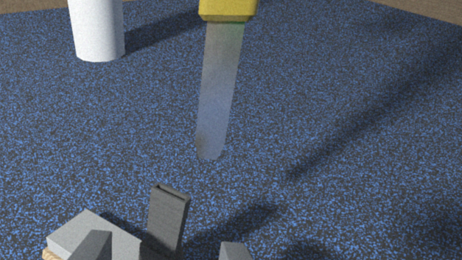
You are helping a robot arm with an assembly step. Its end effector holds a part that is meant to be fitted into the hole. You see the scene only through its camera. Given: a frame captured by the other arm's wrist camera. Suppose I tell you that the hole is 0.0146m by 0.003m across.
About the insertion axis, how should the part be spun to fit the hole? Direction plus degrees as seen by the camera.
CW 20°
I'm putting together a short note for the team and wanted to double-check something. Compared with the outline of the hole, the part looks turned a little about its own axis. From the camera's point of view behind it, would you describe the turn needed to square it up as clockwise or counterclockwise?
Clockwise
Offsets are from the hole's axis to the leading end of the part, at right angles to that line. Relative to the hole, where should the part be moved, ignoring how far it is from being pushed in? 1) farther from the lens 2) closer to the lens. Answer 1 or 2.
2
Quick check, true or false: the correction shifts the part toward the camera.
True
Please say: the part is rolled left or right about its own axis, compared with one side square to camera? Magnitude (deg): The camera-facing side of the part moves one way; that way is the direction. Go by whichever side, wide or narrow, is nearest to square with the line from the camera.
left, 2 degrees
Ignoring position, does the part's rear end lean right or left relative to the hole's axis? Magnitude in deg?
left, 5 degrees
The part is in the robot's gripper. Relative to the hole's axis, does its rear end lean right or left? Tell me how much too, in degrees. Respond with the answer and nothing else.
left, 5 degrees
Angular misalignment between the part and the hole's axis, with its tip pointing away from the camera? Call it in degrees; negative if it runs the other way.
-1
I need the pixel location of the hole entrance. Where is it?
(171, 192)
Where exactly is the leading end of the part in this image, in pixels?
(207, 158)
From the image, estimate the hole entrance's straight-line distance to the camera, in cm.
12.7 cm
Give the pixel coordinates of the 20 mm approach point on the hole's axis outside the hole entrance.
(177, 151)
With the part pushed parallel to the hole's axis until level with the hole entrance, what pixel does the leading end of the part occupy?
(206, 164)
